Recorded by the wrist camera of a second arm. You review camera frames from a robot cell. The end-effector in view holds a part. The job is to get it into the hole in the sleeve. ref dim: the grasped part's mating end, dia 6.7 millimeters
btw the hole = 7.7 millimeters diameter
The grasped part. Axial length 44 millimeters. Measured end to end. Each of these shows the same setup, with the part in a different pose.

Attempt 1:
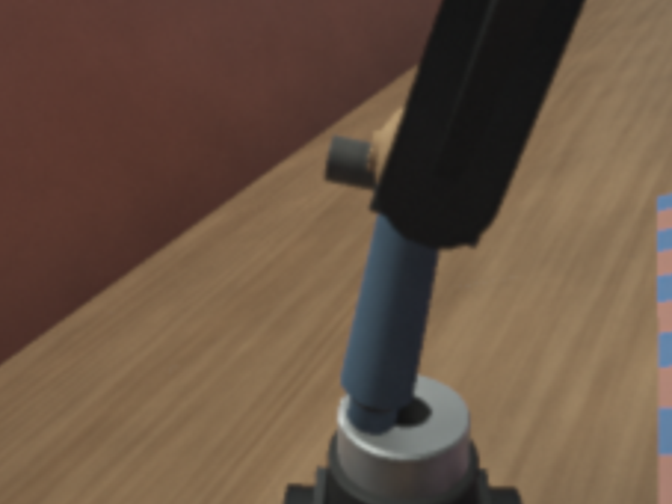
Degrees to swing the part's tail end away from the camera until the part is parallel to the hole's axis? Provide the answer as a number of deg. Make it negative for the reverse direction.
1

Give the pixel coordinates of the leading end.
(370, 419)

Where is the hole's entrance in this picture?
(404, 410)

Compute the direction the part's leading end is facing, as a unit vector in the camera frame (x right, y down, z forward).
[-0.18, 0.96, 0.21]

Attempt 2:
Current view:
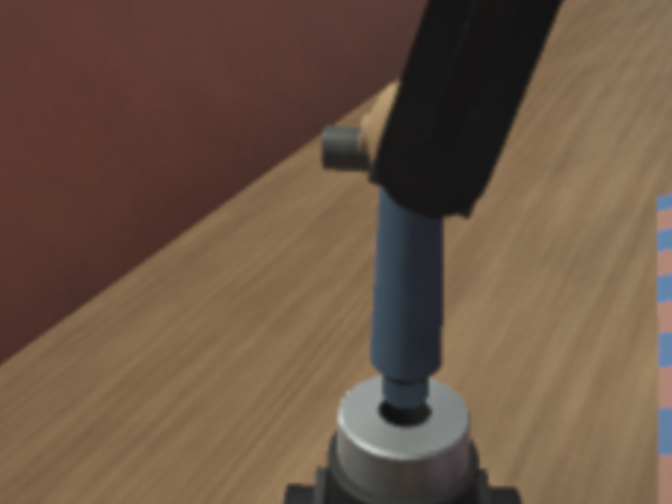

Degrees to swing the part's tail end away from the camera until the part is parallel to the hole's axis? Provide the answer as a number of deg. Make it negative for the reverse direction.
0

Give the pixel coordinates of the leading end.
(405, 393)

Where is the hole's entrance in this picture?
(404, 410)

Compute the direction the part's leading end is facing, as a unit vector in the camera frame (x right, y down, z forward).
[-0.02, 0.98, 0.20]
